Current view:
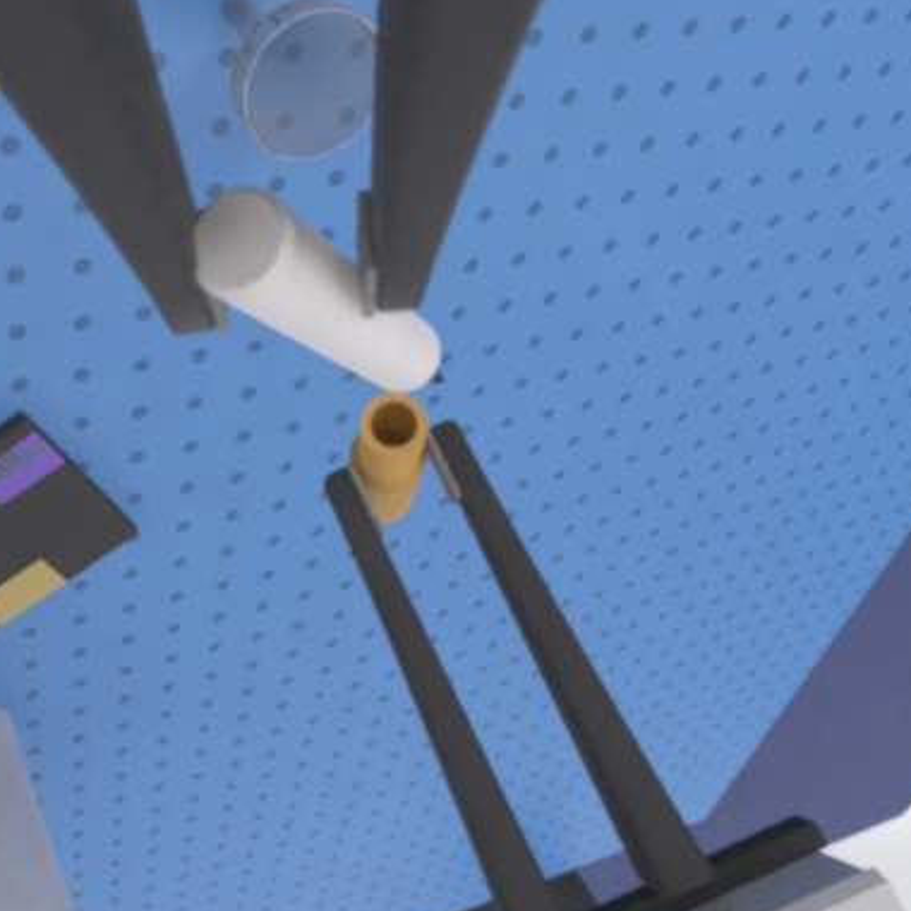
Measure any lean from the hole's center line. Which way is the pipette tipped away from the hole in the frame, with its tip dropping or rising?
rising
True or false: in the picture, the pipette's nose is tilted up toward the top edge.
True
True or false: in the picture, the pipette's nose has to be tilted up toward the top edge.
False
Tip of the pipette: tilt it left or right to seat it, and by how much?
Left by 18°
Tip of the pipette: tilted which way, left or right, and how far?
18° to the right
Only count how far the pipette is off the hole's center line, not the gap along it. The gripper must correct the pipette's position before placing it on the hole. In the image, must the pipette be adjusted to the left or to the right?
To the left
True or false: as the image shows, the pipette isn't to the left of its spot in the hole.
True
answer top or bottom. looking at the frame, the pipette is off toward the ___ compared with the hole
top
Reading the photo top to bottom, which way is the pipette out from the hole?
Toward the top
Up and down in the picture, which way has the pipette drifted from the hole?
Up
